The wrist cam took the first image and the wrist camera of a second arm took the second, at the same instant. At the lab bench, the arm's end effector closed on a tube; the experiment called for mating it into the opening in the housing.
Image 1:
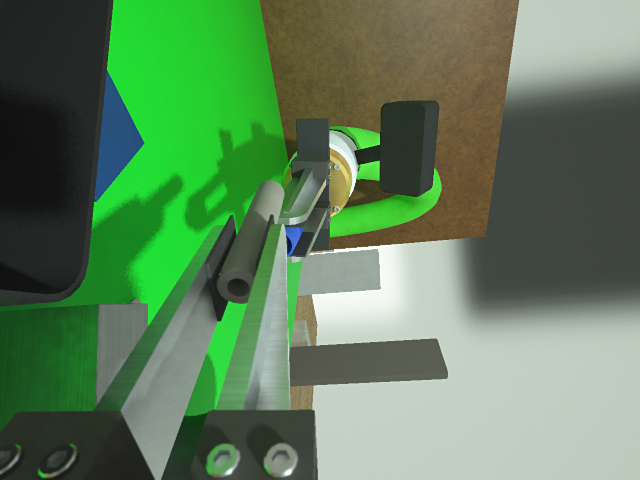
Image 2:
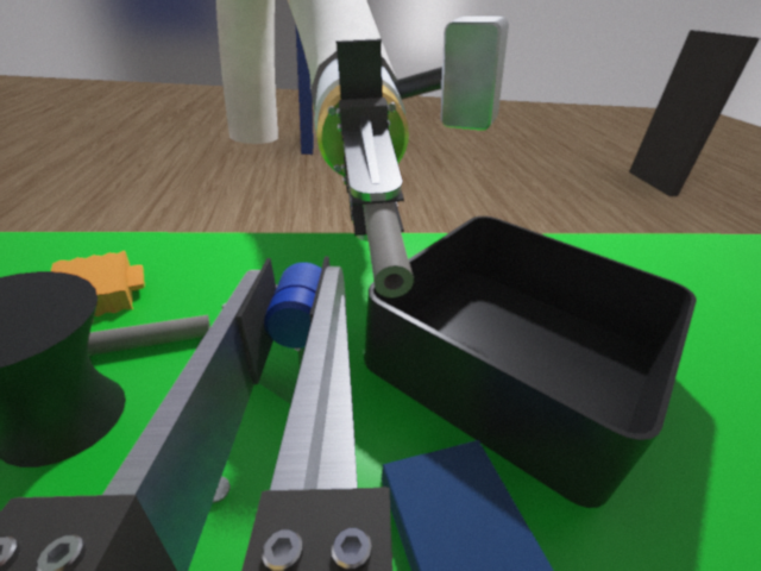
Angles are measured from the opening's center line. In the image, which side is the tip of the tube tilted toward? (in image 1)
Left

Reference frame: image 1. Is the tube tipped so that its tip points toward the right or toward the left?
Its tip points toward the left.

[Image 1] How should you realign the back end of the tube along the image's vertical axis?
Tilt it up

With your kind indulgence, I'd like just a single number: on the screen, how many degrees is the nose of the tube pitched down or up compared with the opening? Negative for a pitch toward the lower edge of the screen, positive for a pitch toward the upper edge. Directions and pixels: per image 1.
+4.7°

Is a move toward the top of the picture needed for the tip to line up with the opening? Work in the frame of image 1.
no

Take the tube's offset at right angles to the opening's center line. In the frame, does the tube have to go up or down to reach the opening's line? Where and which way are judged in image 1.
It has to go down in the frame.
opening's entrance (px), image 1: (279, 244)
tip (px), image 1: (270, 193)
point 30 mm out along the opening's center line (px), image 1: (262, 273)
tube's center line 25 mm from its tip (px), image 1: (262, 215)
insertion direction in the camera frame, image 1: [0.15, -0.43, 0.89]
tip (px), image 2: (393, 281)
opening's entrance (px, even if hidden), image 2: (305, 285)
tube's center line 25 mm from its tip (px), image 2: (385, 242)
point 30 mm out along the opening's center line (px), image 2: (317, 246)
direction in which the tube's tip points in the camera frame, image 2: [0.09, 0.62, -0.78]
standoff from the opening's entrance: 2.8 mm
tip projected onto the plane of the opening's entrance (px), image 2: (393, 286)
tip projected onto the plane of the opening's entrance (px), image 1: (272, 191)
